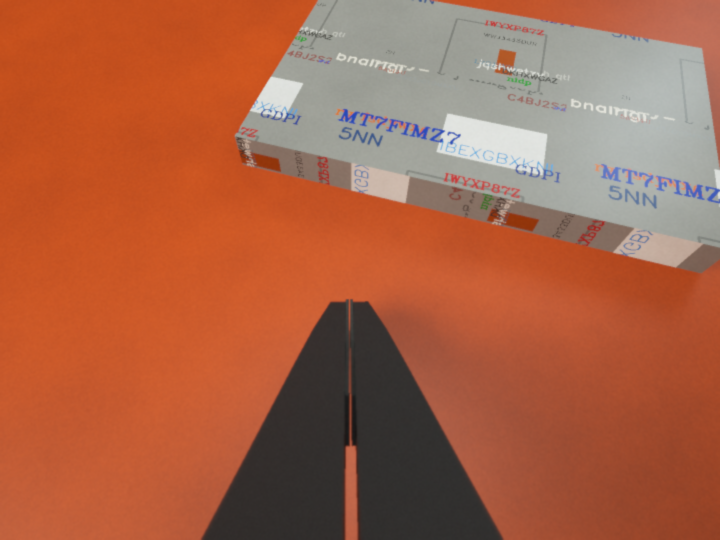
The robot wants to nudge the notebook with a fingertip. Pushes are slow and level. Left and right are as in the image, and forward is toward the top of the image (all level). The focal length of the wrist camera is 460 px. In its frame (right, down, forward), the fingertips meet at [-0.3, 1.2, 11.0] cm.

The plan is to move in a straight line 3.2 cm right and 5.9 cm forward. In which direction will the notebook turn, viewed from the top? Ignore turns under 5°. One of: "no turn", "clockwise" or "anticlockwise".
no turn

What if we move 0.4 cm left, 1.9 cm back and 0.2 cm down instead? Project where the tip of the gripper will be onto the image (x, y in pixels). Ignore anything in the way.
[331, 399]
